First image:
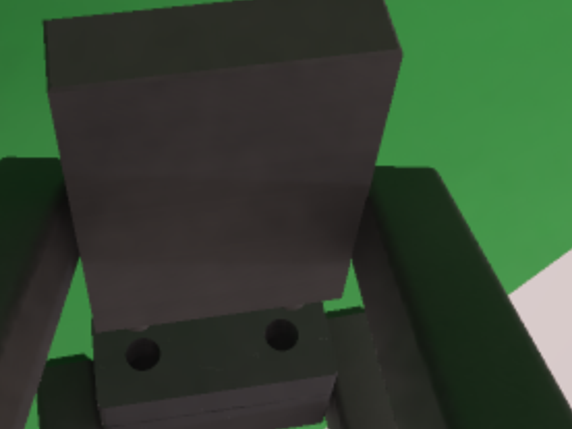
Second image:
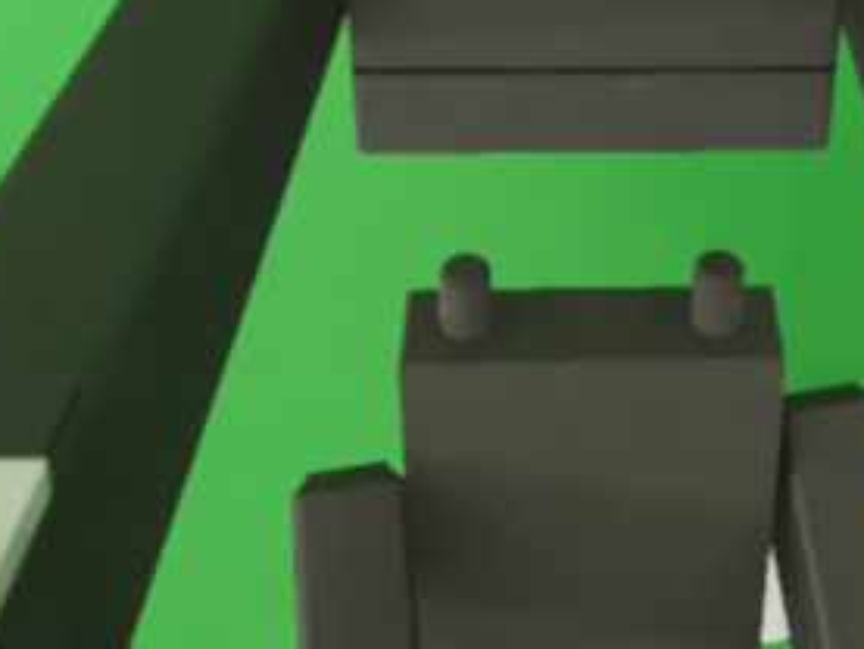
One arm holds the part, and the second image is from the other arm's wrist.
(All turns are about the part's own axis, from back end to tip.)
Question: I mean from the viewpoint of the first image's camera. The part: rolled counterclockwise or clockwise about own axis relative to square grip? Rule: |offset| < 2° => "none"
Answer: counterclockwise
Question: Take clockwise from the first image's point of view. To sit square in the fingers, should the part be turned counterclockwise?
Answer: no
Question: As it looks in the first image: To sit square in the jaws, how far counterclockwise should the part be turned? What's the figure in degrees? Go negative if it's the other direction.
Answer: -10
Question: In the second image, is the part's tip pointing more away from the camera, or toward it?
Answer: toward
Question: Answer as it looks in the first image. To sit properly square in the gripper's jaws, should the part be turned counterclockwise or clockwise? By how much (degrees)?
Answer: 10° clockwise
